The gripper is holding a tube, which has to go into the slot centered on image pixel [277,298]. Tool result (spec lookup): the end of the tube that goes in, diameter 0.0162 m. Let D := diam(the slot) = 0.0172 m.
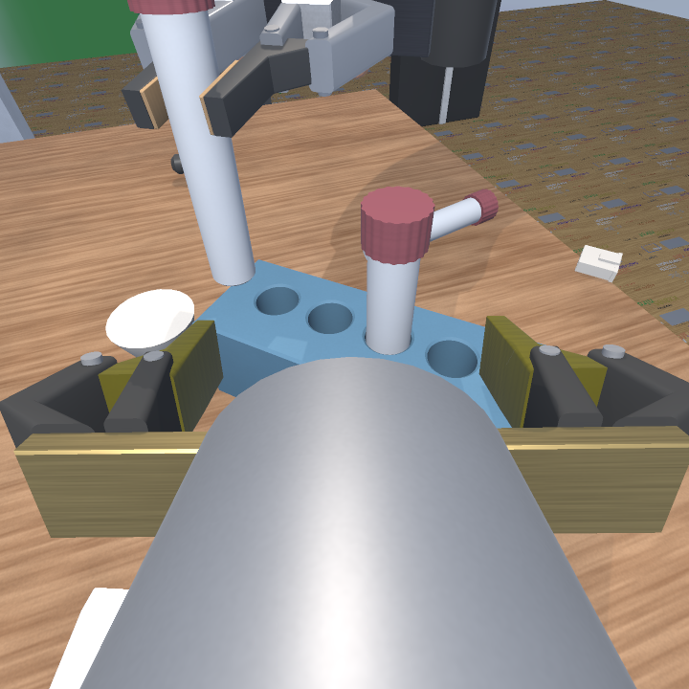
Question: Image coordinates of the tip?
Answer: (234, 274)
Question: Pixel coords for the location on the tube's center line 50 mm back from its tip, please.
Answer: (203, 138)
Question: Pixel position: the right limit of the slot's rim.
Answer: (298, 294)
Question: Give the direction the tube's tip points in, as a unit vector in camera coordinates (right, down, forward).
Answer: [0.00, 0.69, 0.72]
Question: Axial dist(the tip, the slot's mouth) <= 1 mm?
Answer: No
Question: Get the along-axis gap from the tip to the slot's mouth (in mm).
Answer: 12 mm
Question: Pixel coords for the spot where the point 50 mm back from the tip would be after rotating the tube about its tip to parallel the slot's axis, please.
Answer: (198, 140)
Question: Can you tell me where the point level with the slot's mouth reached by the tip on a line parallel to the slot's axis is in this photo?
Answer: (241, 297)
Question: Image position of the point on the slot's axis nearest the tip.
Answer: (272, 275)
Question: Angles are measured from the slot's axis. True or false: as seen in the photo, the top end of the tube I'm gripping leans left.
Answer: False
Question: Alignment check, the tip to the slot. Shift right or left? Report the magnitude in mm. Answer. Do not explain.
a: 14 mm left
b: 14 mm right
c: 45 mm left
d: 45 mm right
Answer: b
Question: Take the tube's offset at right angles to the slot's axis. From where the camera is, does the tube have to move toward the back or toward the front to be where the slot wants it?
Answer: front
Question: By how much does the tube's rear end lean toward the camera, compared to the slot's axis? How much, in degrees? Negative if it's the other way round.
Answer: -1
